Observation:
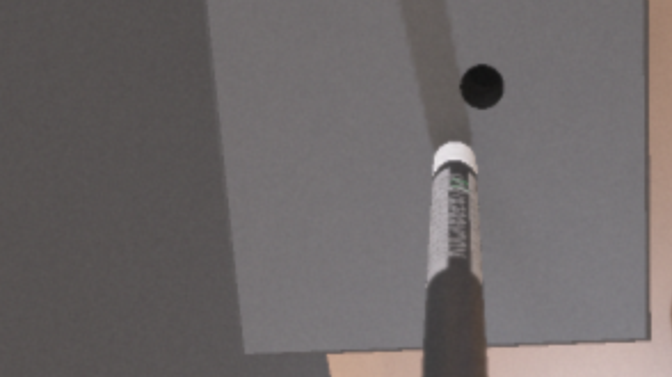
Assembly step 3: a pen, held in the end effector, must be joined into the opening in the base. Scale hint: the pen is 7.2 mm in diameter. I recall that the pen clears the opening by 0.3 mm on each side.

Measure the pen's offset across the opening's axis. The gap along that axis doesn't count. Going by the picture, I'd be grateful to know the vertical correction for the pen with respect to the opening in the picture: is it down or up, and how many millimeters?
Up, 12.1 mm

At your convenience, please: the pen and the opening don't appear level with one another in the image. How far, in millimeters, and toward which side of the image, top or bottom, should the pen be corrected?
Toward the top, 12.1 mm

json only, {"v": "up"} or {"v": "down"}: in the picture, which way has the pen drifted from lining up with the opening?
{"v": "down"}

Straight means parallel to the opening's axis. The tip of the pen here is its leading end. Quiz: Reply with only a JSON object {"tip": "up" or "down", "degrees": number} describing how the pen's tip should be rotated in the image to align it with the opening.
{"tip": "down", "degrees": 6}

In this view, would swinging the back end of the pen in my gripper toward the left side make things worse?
No

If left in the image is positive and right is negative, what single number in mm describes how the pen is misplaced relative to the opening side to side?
+4.5 mm
